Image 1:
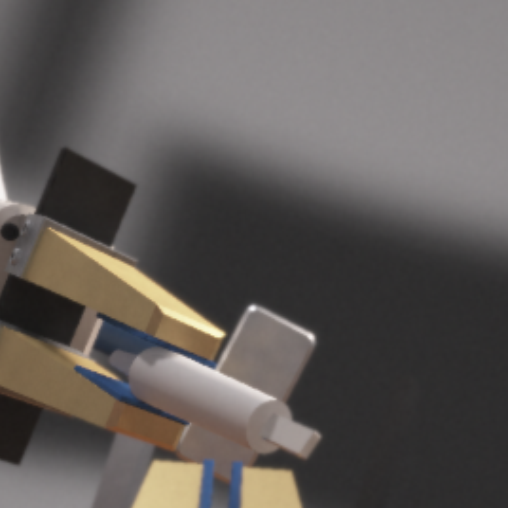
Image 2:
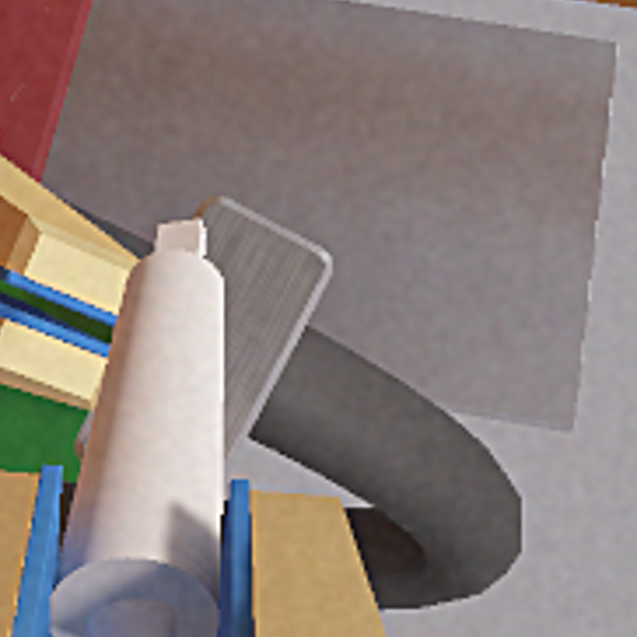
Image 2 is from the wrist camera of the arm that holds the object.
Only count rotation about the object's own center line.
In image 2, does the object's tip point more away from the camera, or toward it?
Away
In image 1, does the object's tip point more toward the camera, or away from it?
Toward
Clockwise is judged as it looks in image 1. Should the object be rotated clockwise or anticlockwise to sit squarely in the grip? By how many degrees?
16° anticlockwise
